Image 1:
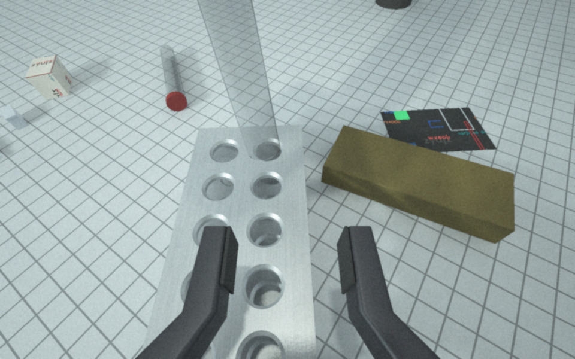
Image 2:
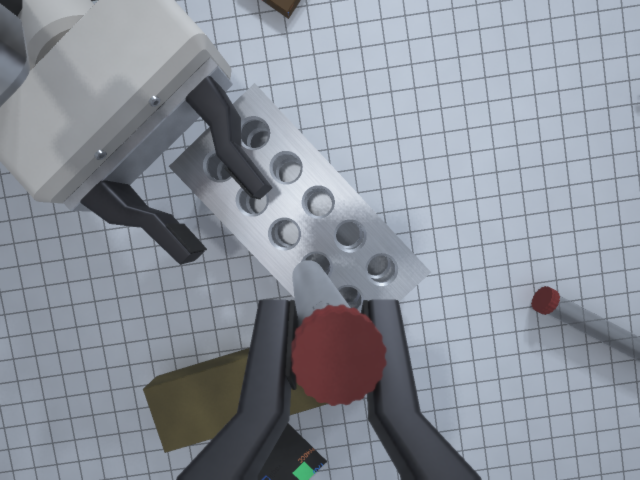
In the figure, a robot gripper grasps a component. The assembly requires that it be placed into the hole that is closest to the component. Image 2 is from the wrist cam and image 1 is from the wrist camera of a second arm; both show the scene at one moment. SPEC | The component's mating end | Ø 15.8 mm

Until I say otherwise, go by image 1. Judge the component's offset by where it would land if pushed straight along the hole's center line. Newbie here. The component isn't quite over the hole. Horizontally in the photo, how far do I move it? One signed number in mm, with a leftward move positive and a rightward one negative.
+1.3 mm
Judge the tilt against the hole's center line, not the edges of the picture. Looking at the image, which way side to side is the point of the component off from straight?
Right
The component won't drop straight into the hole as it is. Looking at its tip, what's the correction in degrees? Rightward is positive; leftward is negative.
-4°
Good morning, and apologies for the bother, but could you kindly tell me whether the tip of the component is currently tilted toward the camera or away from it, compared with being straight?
Toward
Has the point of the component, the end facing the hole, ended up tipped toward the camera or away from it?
Toward the camera
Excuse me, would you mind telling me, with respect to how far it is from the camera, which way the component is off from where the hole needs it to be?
Too near the camera
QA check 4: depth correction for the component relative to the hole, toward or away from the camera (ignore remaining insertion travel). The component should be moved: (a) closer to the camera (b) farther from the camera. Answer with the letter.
b
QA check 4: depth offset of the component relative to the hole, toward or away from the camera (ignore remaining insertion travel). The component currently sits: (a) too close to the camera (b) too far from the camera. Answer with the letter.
a
